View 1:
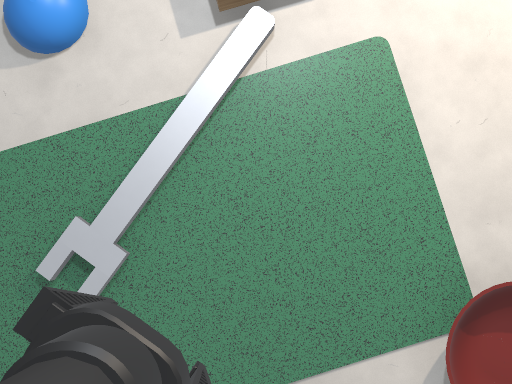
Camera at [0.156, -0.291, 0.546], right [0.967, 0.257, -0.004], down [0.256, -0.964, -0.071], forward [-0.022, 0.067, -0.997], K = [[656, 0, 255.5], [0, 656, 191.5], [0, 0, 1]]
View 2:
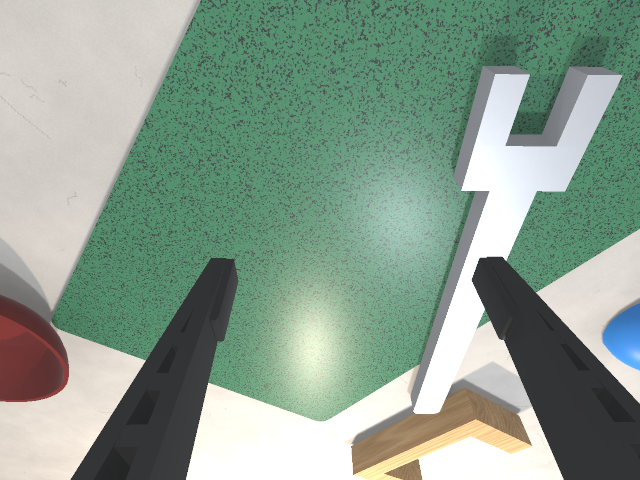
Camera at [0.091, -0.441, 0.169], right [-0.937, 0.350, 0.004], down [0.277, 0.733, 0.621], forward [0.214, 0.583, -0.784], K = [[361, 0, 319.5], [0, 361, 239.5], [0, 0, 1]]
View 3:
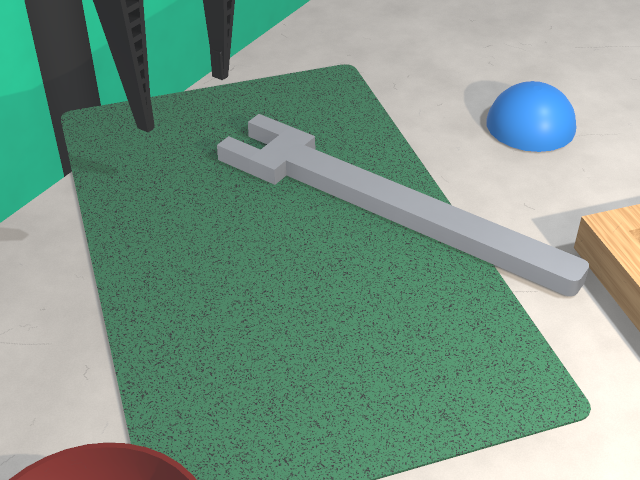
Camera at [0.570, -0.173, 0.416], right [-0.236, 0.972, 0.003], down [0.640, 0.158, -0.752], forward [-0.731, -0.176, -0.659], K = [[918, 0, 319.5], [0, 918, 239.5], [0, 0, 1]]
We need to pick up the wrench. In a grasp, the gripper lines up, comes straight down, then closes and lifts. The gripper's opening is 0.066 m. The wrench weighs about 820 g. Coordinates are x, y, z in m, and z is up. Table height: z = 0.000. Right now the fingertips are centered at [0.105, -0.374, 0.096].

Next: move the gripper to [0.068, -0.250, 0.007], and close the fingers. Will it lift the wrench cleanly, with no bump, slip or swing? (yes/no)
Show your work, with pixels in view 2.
Open fingertips: [404, 291] and [506, 290]
Their height above the table: 0.007 m
Way in: clear.
The fingers overlap it by 0.007 m from their tips.
Width at the pads: 0.023 m
Once gripped, the pads press on it head-on.
Weight: about 820 g
Center of mass: [469, 285], 0.005 m horizontally from the middle of where it's gripped
The pads can hold that.
Answer: yes

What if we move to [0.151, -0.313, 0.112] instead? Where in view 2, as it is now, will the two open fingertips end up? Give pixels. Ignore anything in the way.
[199, 447] and [379, 446]

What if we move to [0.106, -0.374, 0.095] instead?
[233, 268] and [468, 267]
